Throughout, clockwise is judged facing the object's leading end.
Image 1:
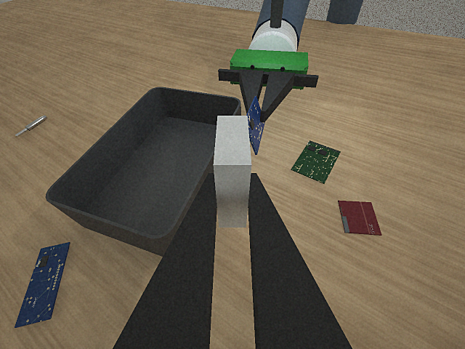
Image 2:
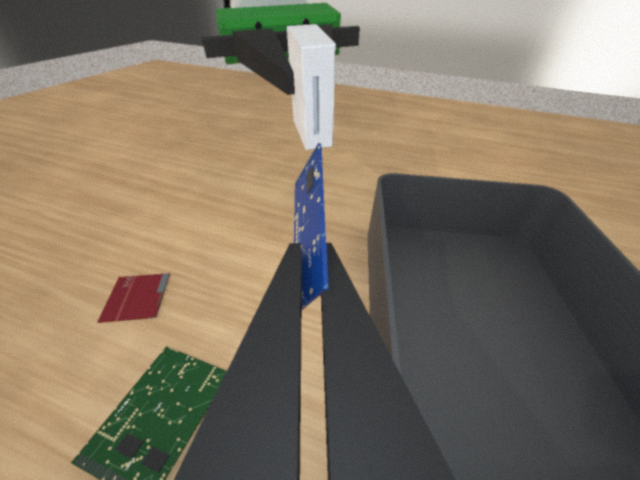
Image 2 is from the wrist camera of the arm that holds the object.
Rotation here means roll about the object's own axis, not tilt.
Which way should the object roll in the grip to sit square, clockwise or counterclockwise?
clockwise
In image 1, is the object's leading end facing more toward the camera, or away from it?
toward
